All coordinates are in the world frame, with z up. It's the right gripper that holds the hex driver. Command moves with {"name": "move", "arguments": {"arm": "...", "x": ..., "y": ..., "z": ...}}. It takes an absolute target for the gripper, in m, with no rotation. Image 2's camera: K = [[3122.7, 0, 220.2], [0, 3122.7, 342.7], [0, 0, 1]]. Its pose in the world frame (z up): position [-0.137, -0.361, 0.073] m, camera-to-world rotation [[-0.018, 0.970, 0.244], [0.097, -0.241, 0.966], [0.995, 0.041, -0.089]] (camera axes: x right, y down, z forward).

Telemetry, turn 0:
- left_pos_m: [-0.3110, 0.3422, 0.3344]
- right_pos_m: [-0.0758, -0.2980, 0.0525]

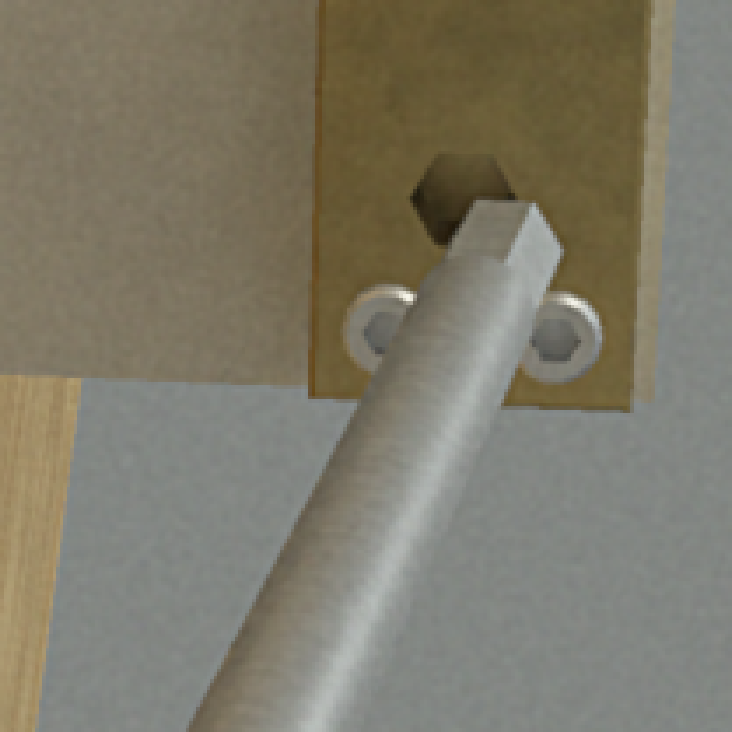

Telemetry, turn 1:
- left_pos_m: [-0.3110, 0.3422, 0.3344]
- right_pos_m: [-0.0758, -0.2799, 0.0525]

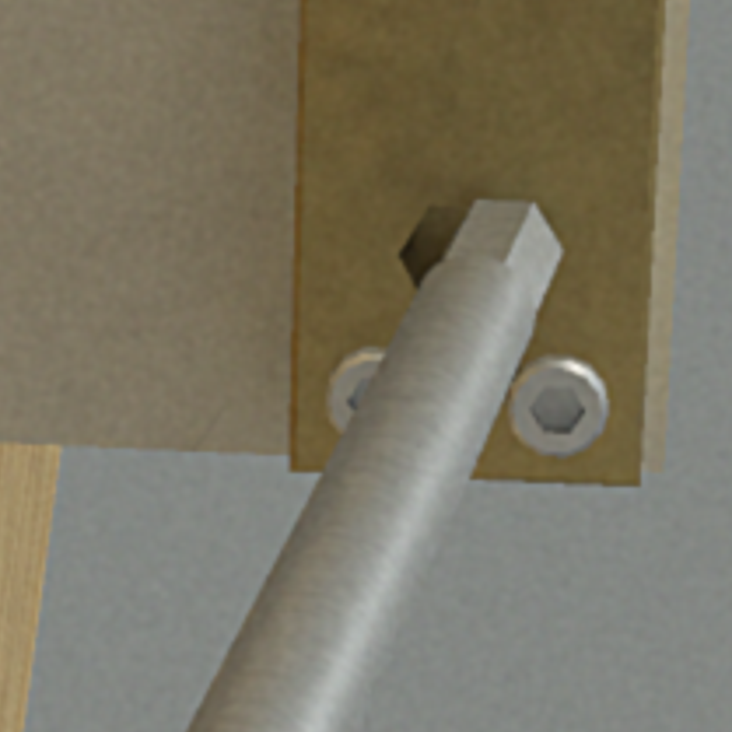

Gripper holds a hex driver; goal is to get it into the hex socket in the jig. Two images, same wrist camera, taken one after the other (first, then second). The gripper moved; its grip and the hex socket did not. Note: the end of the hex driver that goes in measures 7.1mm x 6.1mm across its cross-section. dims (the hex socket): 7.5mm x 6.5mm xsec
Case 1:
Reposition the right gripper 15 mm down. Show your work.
Now at [-0.0758, -0.2799, 0.0525]
Move by [0.0000, 0.0000, -0.0150]
x: -0.0758 + 0.0000 = -0.0758
y: -0.2799 + 0.0000 = -0.2799
z: 0.0525 - 0.0150 = 0.0375
=> {"name": "move", "arguments": {"arm": "right", "x": -0.0758, "y": -0.2799, "z": 0.0375}}
